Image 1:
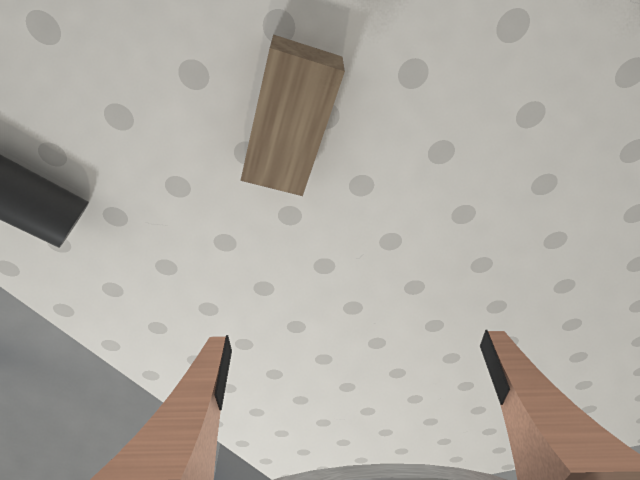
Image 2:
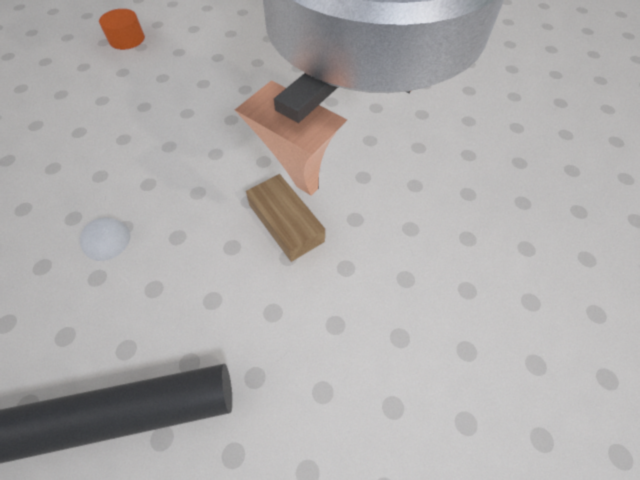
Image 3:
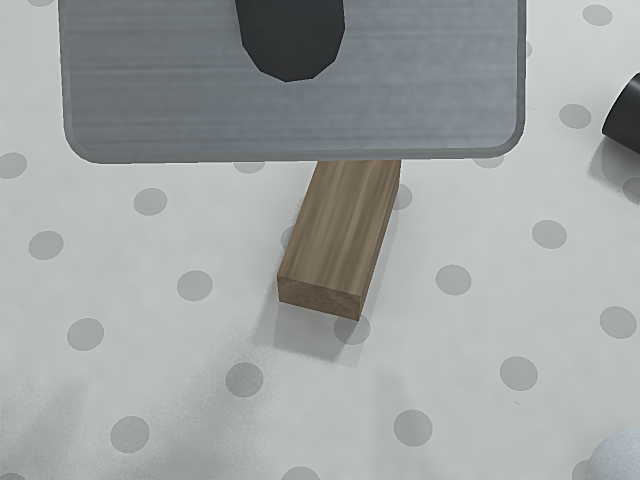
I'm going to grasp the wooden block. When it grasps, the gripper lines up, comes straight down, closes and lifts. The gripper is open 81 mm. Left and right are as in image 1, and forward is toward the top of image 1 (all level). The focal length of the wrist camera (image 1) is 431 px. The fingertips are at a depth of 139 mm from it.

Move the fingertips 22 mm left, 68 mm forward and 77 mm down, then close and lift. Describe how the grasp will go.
A finger catches its edge, and pushes it aside.

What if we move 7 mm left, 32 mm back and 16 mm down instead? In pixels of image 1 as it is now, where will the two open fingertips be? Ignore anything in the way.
(230, 358) and (433, 354)

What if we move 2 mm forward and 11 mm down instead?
(234, 311) and (473, 307)

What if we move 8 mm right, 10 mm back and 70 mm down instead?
(272, 230) and (448, 226)
